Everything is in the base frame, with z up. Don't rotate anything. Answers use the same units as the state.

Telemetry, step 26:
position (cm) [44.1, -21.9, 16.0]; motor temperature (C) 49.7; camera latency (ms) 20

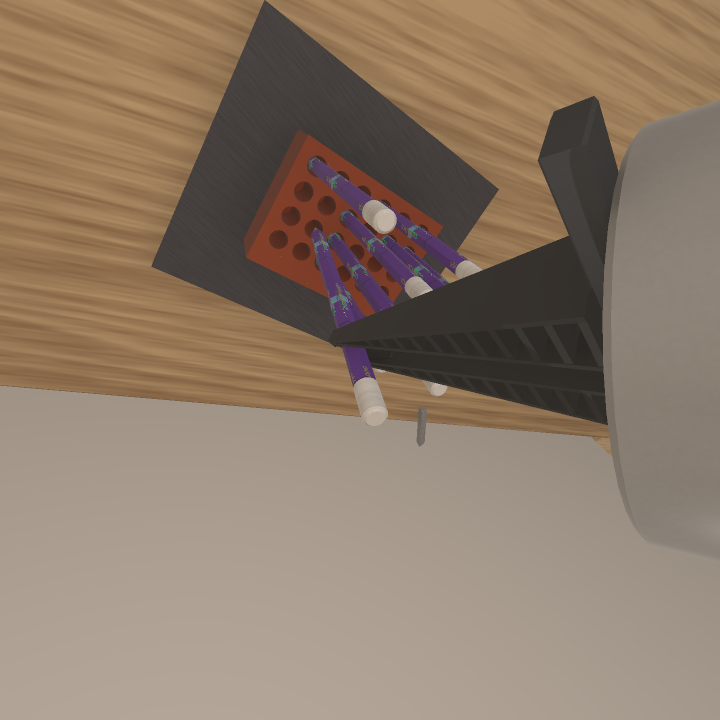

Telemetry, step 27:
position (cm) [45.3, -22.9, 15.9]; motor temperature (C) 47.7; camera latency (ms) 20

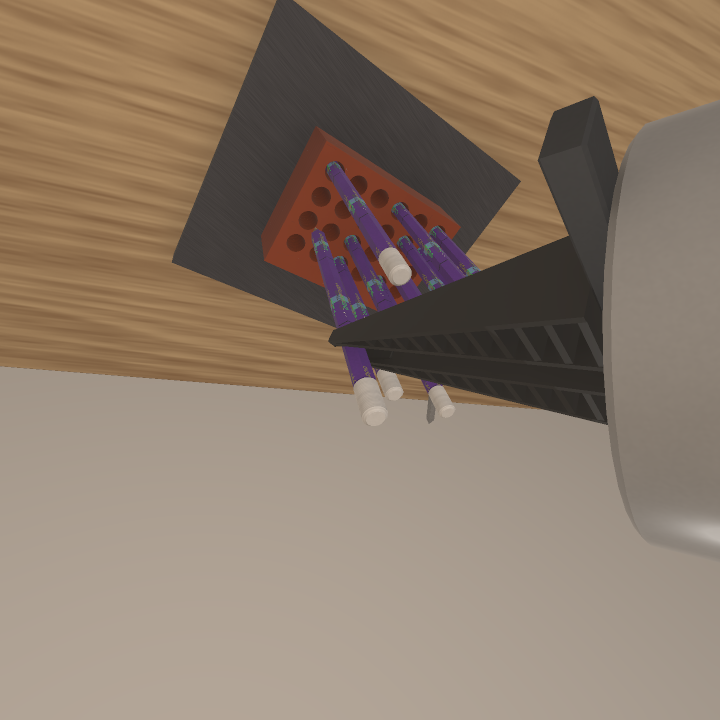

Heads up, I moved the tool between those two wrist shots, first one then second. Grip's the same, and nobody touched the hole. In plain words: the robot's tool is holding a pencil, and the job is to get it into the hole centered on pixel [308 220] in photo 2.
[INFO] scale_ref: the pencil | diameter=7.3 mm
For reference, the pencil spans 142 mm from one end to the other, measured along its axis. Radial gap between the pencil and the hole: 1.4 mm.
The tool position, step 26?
[44.1, -21.9, 16.0]
